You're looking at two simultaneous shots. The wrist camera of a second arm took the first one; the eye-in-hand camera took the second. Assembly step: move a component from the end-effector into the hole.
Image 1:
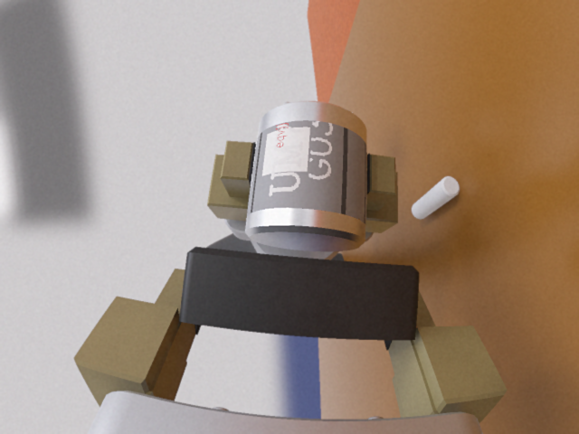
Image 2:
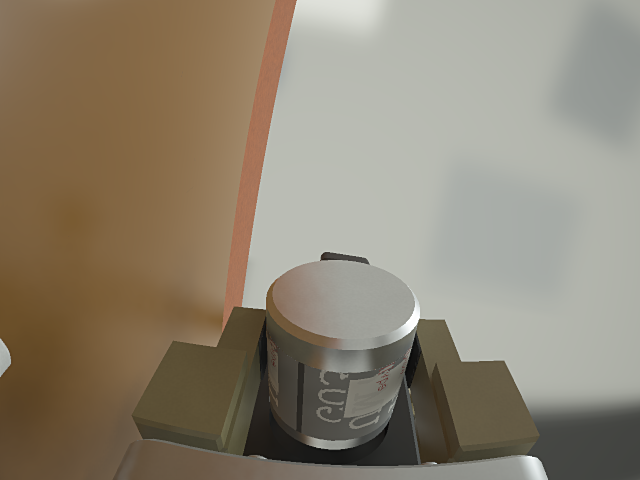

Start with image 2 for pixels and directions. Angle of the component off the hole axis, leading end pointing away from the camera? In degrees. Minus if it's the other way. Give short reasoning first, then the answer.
If it were straight, the component would be seen about 39° from end-on
It's seen about 40° from end-on
Its tail end leans 40 - 39 = 1° away from the camera, so its leading end points towards the camera
Answer: -1

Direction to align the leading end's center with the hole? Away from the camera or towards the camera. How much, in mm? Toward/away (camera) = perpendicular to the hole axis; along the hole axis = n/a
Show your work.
Image 2: leading end at [331, 401], hole at [329, 414]
Image 1: leading end at [304, 243], hole at [302, 267]
Let g be the gap along the axis, d the offset away from image 2's camera, and s the offset to the right in image 2
s ≈ 0.0 mm
In image 2 it looks 5.3 mm out along the axis: 0.61 g + 0.79 d = 5.3
In image 1 it looks 9.8 mm out along the axis: 1.0 g + 0.09 d = 9.8
Solving: g = 9.9 mm, d = -0.9 mm
Answer: 0.9 mm away

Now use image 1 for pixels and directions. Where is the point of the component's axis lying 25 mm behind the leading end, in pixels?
[309, 184]

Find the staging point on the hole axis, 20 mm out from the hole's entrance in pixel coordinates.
[306, 218]

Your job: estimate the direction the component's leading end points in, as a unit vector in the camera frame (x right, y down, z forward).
[-0.09, 0.97, -0.24]

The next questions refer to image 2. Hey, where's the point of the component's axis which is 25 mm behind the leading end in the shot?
[336, 357]

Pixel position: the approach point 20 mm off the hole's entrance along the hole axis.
[333, 383]

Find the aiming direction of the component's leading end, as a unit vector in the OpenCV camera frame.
[-0.05, 0.91, 0.41]

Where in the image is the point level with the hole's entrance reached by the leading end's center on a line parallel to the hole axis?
[329, 416]

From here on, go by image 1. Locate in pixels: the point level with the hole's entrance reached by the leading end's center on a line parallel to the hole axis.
[302, 267]
